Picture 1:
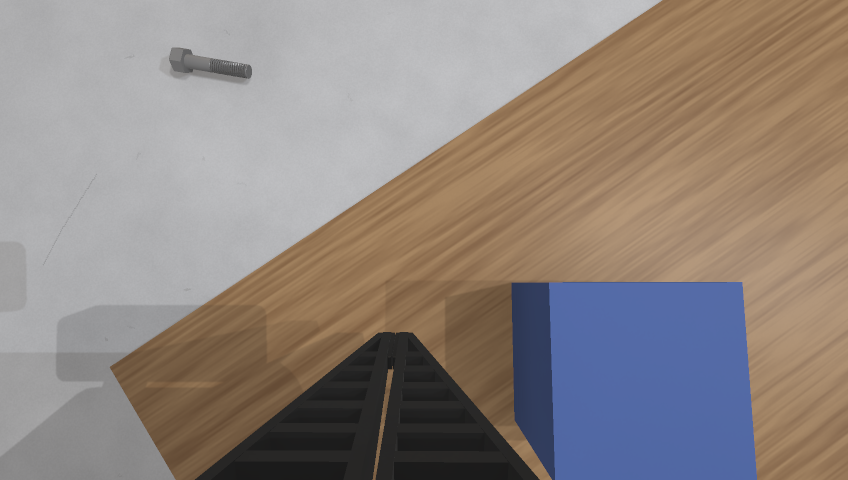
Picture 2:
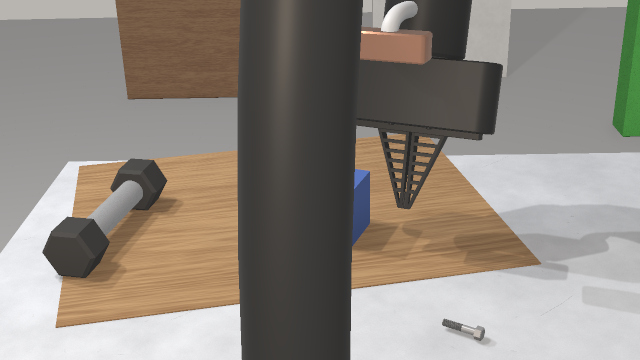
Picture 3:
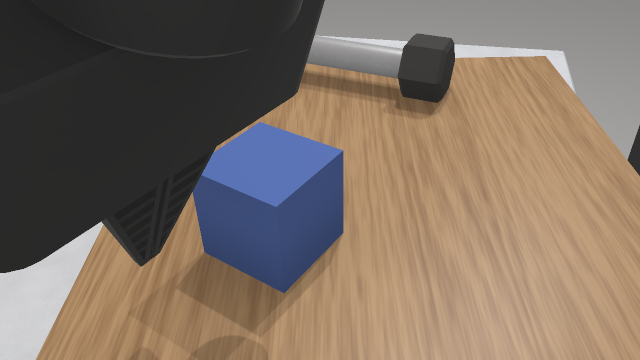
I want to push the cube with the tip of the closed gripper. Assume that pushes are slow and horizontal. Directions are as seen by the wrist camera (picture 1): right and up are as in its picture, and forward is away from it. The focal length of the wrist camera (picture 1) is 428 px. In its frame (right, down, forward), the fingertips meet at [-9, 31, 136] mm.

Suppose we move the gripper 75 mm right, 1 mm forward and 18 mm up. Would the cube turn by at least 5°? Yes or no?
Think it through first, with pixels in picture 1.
The push goes from [395, 338] to [629, 283].
In picture 1, it goes mostly right.
The center of mass is at [609, 362]. Projected to the push's height, it's at [627, 371].
The push's line passes above the center of mass.
Pushing right, above the center of mass, turns it clockwise.
Answer: Yes
